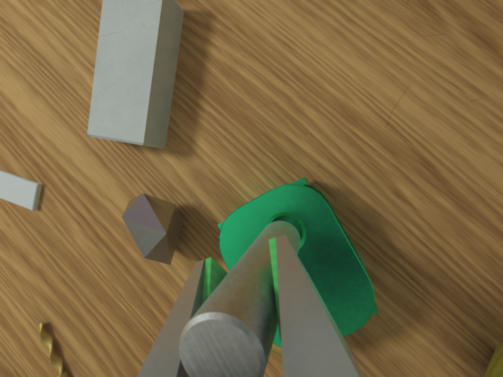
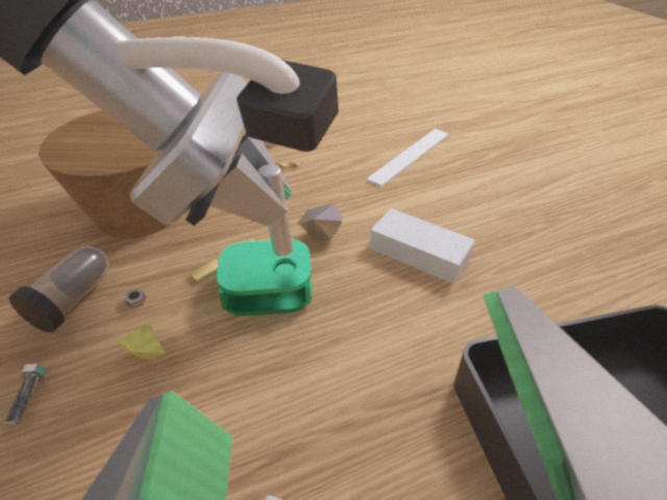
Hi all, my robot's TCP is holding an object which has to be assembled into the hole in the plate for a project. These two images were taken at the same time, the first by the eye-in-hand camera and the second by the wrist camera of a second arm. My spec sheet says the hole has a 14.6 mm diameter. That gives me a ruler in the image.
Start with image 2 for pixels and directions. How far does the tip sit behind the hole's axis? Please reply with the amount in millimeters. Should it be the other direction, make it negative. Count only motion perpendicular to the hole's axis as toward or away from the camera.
-1.1
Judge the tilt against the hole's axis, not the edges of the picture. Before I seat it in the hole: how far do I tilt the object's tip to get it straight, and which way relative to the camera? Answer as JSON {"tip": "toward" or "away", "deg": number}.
{"tip": "away", "deg": 2.5}
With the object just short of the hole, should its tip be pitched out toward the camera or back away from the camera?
Back away from the camera
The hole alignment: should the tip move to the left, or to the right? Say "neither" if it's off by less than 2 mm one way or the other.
neither
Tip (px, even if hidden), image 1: [281, 239]
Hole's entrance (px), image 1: [284, 233]
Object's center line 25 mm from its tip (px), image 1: [268, 264]
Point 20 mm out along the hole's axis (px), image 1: [277, 243]
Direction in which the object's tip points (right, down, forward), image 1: [0.25, -0.12, 0.96]
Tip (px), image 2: [283, 250]
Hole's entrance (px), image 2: [284, 266]
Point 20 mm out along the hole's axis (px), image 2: [282, 245]
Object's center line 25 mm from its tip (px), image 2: [278, 221]
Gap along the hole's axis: 16.2 mm
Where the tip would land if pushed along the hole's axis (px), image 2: [285, 267]
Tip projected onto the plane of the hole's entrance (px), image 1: [286, 231]
